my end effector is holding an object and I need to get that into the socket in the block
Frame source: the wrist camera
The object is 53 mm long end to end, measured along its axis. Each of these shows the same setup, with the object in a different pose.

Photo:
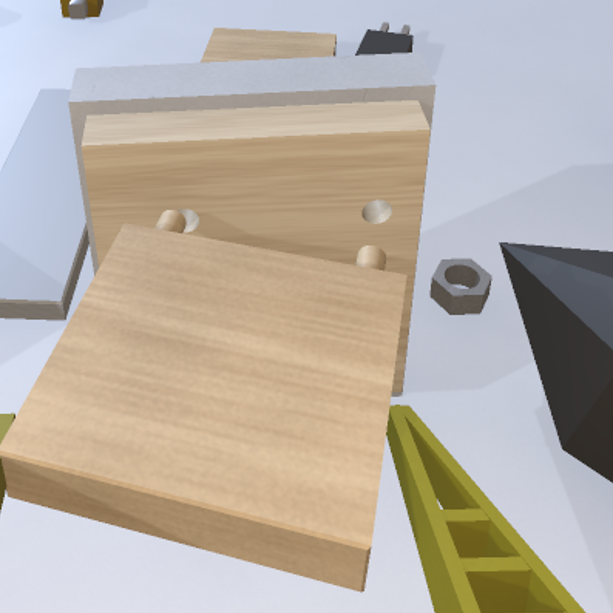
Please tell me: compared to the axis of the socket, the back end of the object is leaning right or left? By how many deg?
Left, 17 deg

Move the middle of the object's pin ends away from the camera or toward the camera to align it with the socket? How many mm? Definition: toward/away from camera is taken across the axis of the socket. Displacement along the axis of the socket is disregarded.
Away, 2.0 mm
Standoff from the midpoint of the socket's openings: 7.1 mm

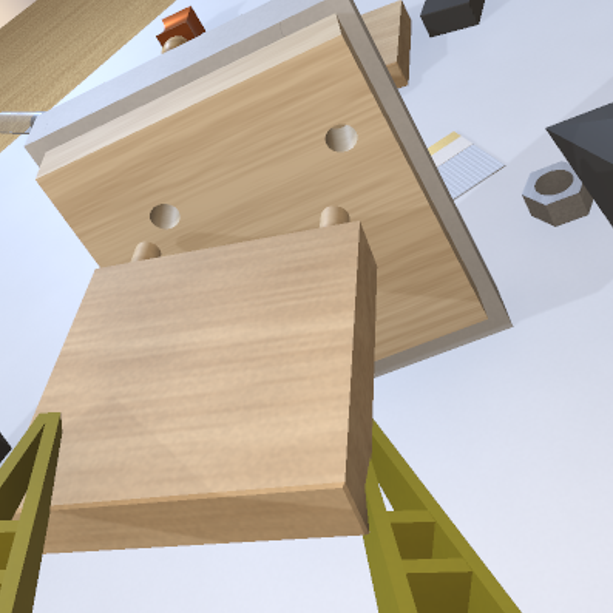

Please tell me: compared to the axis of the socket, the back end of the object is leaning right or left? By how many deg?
Left, 9 deg

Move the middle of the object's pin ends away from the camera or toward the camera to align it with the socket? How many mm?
Toward, 7.2 mm

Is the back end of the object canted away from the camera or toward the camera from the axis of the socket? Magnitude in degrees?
Away, 5 deg
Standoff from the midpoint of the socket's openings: 5.9 mm

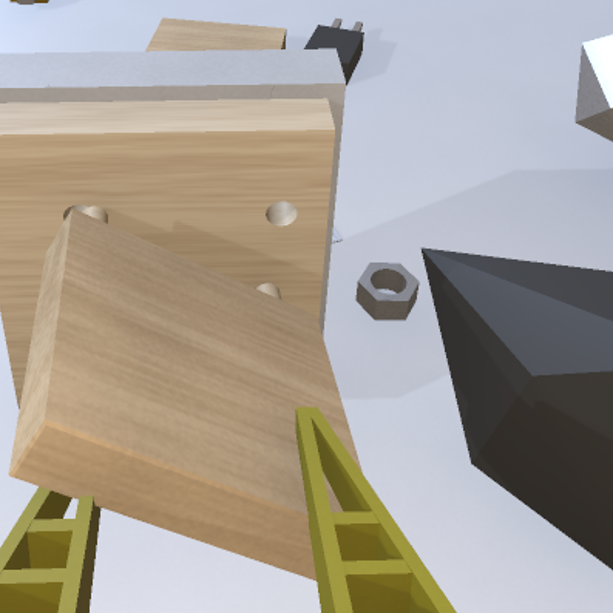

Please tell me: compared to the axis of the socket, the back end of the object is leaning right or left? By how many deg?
Right, 3 deg

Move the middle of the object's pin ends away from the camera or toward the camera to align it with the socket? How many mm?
Toward, 8.2 mm

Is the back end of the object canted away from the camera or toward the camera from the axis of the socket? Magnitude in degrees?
Toward, 8 deg
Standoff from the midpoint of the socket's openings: 0.8 mm

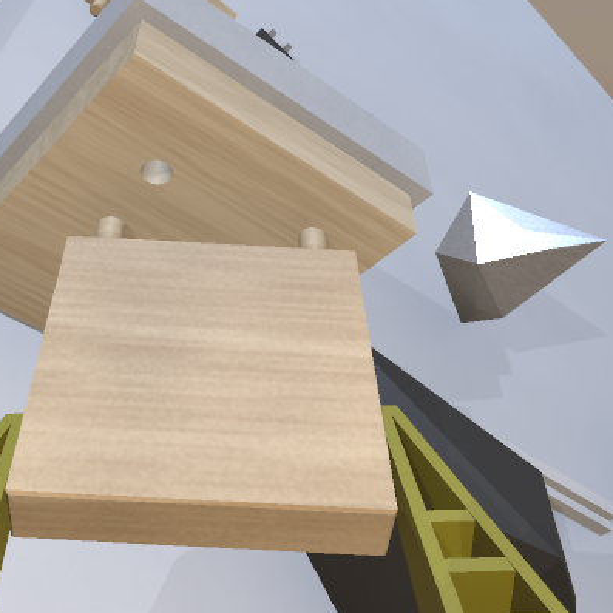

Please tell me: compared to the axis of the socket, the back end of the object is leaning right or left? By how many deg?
Right, 1 deg

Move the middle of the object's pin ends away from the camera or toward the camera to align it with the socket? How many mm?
Toward, 2.0 mm

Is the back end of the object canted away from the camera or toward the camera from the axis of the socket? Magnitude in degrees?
Toward, 5 deg
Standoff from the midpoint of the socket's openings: 0.6 mm

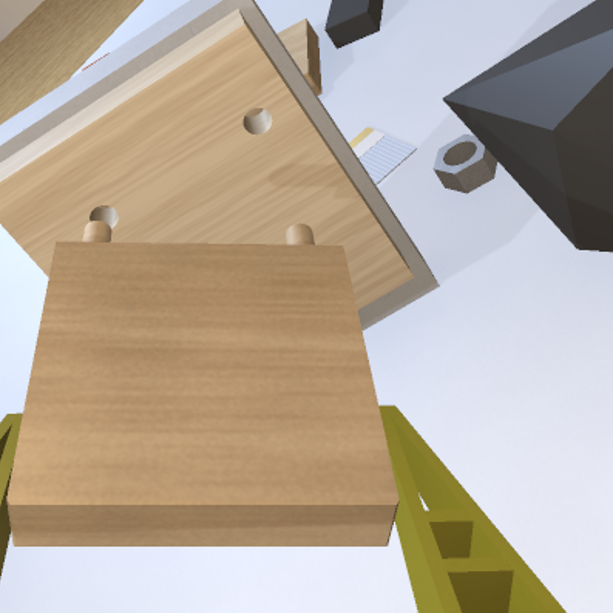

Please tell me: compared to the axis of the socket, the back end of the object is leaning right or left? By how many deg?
Left, 5 deg

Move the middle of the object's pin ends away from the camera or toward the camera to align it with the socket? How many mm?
Toward, 3.8 mm

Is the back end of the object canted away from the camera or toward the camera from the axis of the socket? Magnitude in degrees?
Away, 9 deg
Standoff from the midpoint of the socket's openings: 15.5 mm

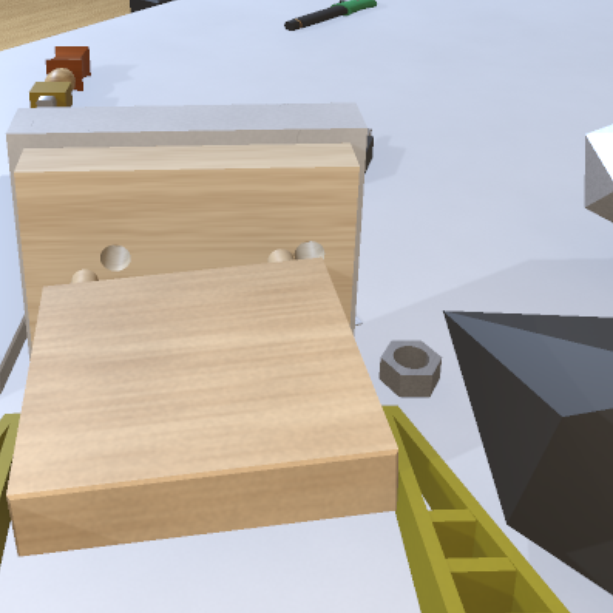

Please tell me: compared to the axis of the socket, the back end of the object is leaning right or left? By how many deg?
Right, 4 deg

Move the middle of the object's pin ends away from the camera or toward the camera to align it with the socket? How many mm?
Toward, 1.4 mm

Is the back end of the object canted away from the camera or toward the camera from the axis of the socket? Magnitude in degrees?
Toward, 2 deg
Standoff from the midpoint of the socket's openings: 1.7 mm

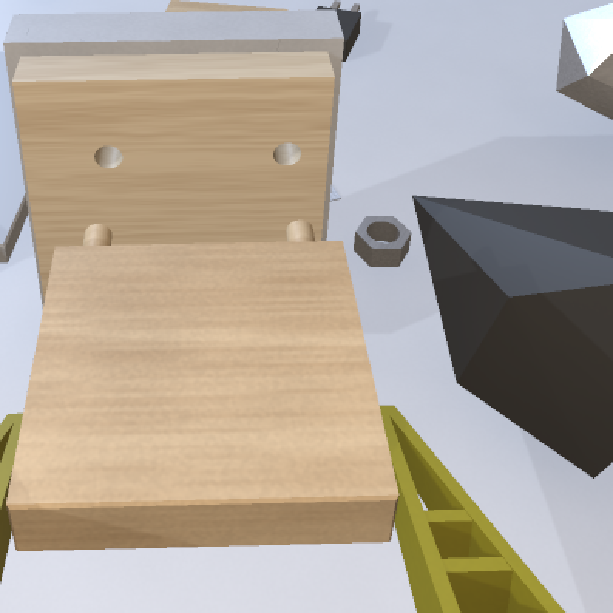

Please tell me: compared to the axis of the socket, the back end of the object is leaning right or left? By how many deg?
0 deg

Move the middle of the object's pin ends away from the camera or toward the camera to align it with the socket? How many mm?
0.0 mm

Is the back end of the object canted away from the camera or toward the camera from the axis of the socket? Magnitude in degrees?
0 deg
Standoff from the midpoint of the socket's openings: 21.5 mm

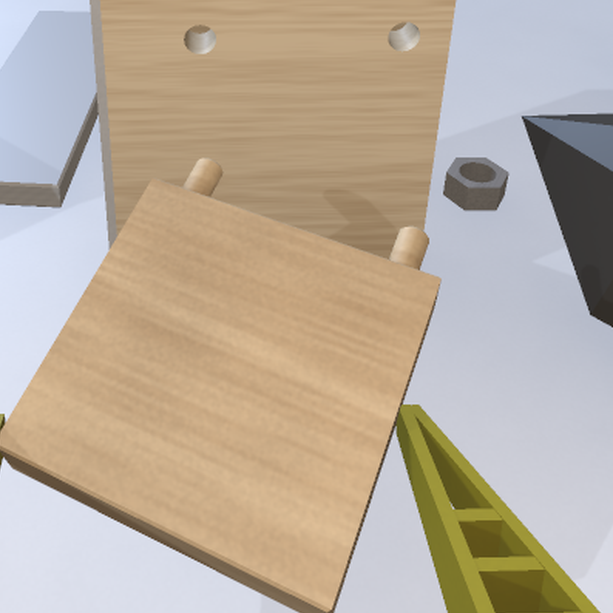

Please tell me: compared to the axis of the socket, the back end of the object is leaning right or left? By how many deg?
Left, 31 deg

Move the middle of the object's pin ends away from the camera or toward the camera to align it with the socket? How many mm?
Toward, 17.9 mm

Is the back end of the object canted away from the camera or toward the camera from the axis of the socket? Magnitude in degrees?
Away, 16 deg
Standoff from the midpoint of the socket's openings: 19.8 mm
